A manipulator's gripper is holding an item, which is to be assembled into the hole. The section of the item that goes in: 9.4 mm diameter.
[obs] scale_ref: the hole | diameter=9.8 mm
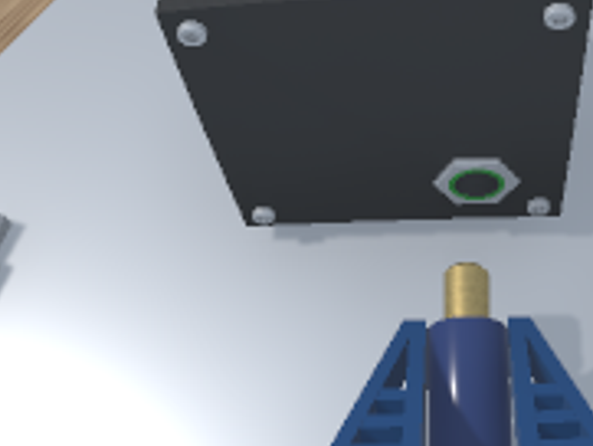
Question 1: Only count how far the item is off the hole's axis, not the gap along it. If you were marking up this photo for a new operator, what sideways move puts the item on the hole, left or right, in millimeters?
Right, 2.8 mm
